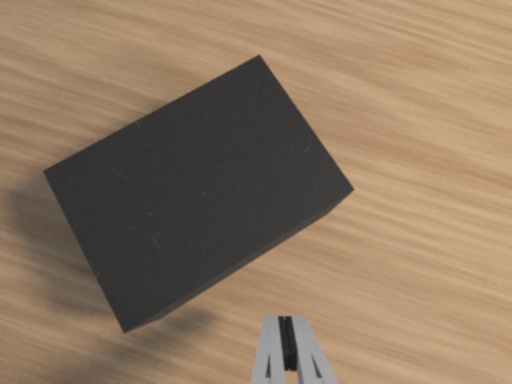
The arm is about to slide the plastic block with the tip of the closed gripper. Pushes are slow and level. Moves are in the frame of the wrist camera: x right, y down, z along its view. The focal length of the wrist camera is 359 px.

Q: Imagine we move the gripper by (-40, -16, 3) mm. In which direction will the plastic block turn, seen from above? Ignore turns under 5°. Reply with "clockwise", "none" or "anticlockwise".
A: clockwise

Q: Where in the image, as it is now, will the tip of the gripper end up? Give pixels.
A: (157, 272)

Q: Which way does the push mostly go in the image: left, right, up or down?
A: left

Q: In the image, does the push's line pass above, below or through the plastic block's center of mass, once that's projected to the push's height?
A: Below it
